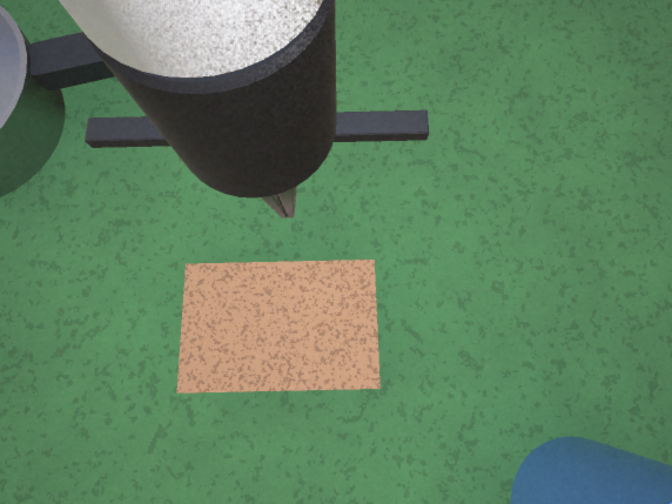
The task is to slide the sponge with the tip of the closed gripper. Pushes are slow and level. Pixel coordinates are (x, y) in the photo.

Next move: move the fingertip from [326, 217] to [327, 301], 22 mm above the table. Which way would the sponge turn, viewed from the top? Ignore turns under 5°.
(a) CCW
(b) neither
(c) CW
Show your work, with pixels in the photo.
In the photo, it goes mostly down.
The center of mass is at [282, 325].
The push's line passes right of the center of mass.
Pushing down, right of the center of mass, turns it clockwise.
Answer: c
